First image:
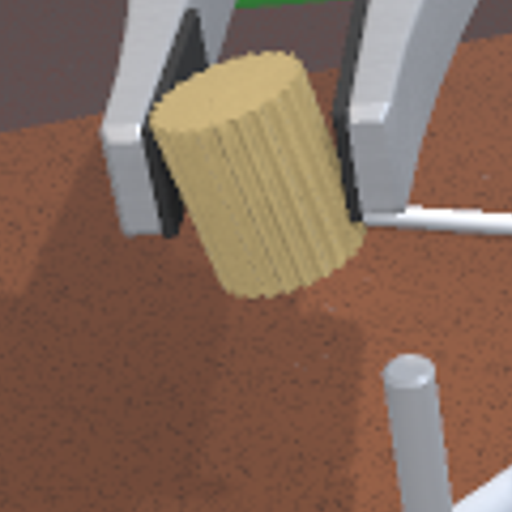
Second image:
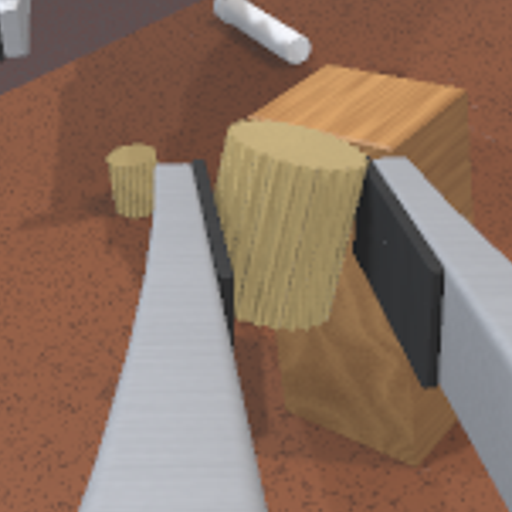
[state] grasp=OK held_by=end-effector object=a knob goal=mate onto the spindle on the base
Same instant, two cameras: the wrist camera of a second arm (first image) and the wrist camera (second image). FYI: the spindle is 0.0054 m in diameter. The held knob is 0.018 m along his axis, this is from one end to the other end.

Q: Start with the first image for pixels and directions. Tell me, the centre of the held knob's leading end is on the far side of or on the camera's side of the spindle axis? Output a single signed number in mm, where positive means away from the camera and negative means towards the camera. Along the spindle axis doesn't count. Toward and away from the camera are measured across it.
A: +1.3
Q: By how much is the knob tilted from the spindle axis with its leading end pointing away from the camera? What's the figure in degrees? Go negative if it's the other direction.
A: -9
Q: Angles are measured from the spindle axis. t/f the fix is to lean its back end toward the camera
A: true
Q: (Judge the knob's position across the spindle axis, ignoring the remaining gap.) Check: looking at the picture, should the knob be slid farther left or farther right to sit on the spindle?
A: Farther right
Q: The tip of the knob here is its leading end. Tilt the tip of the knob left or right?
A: Left
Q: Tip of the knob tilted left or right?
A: Right
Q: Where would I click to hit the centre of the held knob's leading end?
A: (293, 254)
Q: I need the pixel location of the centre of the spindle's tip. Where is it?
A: (407, 367)
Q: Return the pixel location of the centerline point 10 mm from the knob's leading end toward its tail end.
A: (257, 167)
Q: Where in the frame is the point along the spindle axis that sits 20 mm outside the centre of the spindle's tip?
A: (385, 209)
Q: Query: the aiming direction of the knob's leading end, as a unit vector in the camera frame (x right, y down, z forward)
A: [0.31, 0.80, 0.52]
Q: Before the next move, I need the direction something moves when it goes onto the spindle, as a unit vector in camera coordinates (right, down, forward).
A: [0.10, 0.75, 0.65]
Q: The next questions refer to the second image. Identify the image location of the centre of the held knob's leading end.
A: (261, 296)
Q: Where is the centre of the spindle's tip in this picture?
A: (181, 430)
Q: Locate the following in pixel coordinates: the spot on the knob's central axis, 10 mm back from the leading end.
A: (281, 215)
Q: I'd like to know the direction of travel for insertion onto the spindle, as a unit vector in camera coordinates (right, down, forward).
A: [0.05, 0.99, 0.13]
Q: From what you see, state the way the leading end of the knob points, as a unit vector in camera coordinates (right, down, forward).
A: [-0.18, 0.95, 0.26]
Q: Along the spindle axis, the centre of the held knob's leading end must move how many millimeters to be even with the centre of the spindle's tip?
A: 15.4 mm
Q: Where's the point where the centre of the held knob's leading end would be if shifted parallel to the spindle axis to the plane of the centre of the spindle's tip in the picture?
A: (265, 425)
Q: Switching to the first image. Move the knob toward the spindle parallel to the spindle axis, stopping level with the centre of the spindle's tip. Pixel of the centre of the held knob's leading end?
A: (314, 374)
